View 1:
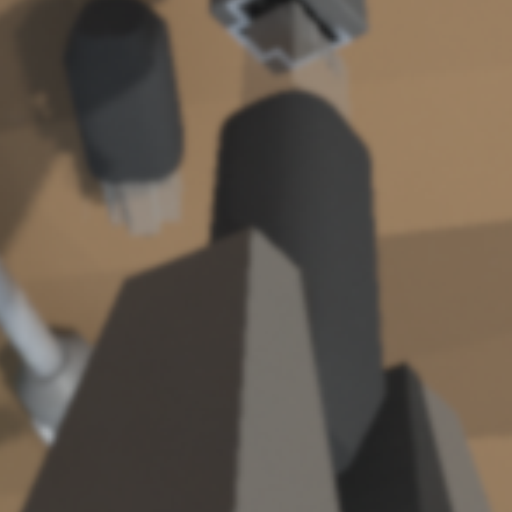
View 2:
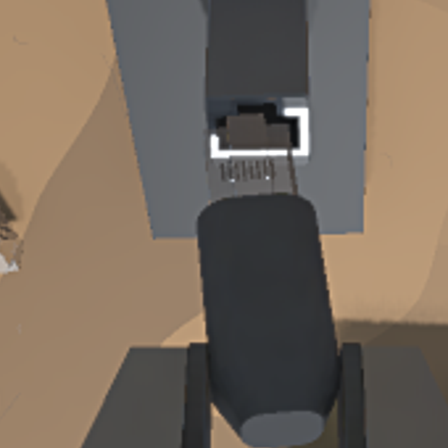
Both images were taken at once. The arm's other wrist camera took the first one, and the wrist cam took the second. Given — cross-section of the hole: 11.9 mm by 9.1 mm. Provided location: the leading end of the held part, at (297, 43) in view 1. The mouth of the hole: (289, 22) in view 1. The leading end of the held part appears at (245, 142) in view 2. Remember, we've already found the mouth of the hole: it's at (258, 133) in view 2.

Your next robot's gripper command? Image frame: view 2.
Swing the held part's rear end 6° to the left, pivoting on its tip. Turn it 2° anticlockwise, as seen from its rear end. Shift the held part 1.8 mm to the right. Then guide it straight in.
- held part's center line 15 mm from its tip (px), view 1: (295, 144)
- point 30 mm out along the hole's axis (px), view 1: (296, 264)
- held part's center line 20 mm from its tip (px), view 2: (260, 255)
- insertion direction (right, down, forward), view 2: [0.00, -0.83, 0.55]
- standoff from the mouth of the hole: 1.8 mm
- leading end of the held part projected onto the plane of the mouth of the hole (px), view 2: (245, 132)
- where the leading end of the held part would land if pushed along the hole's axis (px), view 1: (297, 31)
